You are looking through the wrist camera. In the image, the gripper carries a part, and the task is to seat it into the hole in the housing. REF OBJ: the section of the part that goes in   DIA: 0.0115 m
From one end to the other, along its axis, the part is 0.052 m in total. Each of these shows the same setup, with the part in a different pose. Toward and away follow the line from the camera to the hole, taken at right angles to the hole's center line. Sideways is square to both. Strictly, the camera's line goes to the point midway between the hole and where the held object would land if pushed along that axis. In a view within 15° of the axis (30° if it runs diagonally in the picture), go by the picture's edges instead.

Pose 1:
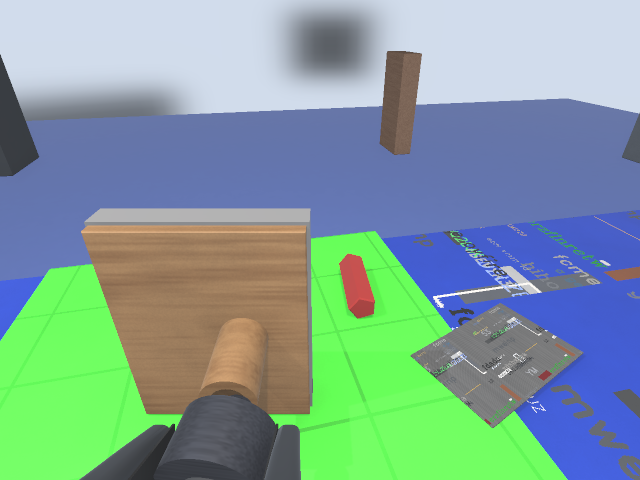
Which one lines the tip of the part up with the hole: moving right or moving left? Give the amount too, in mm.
left, 3.9 mm

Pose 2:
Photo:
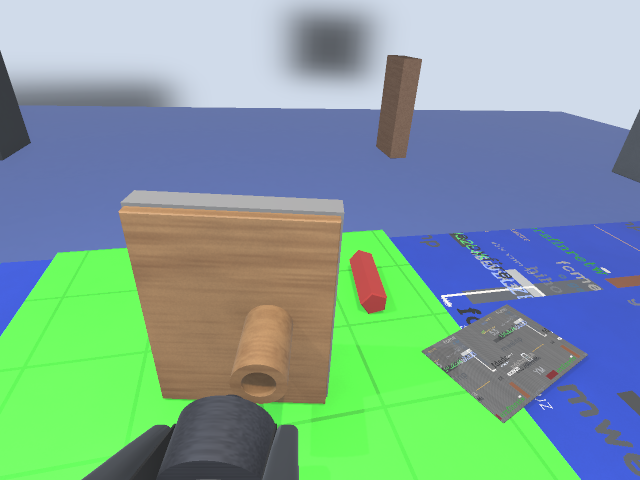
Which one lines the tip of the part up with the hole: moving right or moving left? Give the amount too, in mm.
right, 7.5 mm

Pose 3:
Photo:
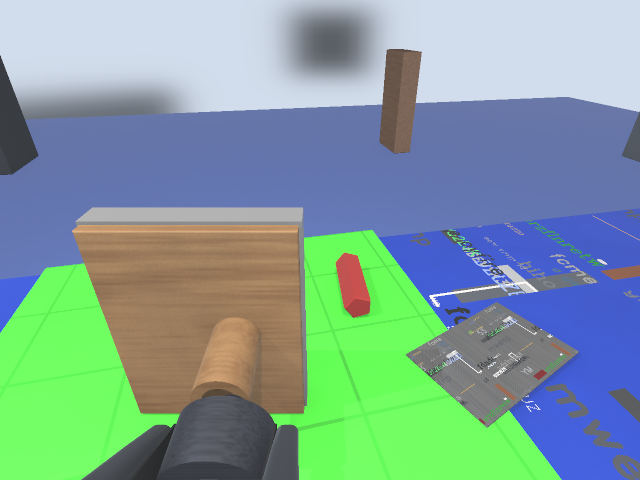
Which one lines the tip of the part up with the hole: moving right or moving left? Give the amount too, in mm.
left, 4.5 mm

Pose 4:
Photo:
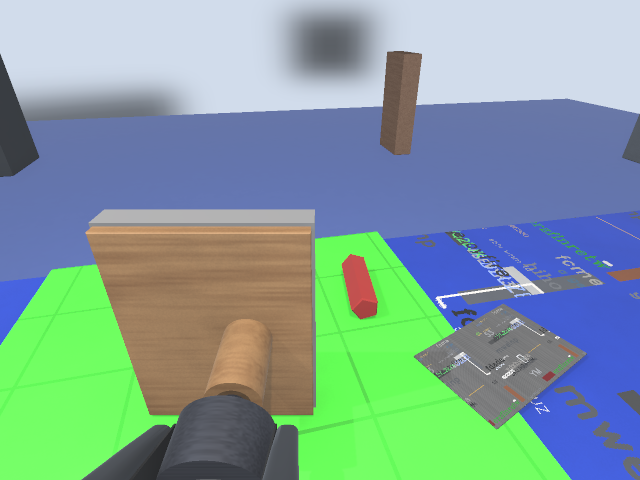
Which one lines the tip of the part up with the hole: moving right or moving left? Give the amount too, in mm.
0.0 mm

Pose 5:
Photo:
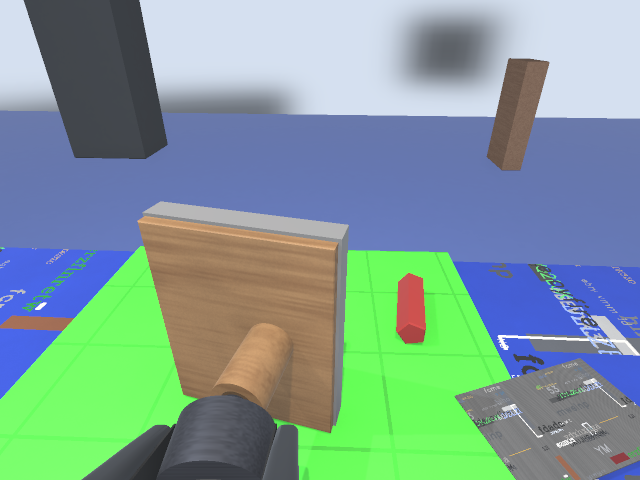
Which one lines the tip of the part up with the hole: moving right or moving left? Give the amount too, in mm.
right, 1.4 mm

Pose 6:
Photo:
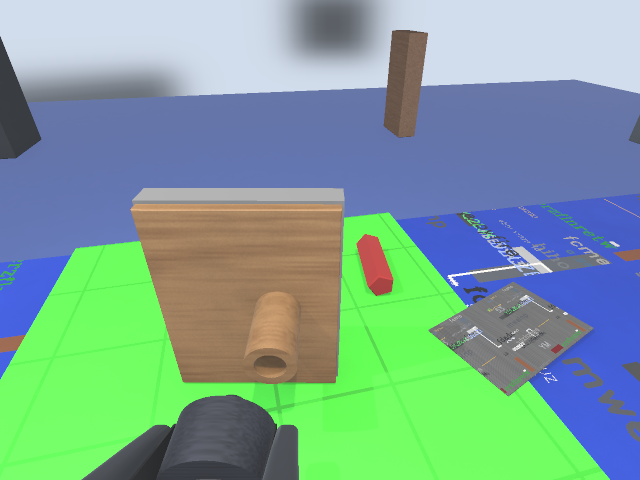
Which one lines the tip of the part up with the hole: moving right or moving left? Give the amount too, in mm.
right, 10.8 mm

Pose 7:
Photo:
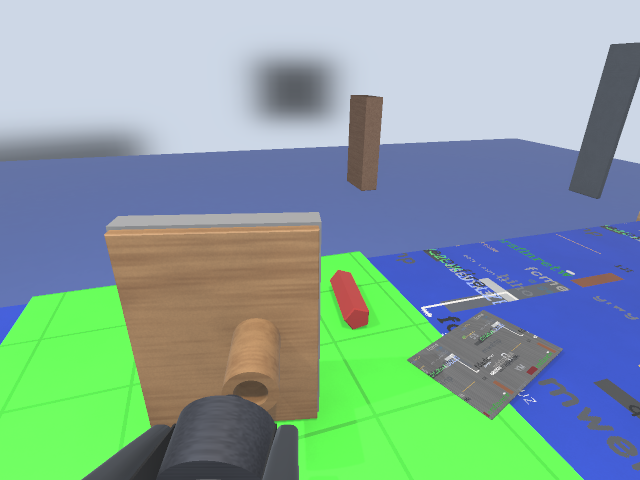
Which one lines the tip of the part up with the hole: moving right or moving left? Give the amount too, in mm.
right, 5.8 mm

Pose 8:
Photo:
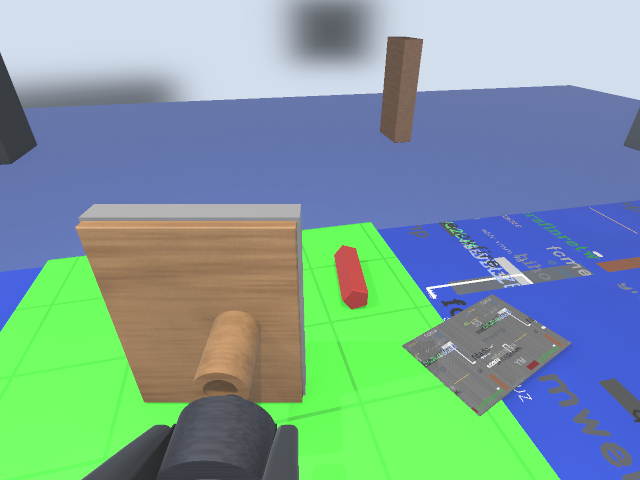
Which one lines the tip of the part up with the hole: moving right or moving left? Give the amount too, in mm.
left, 5.1 mm
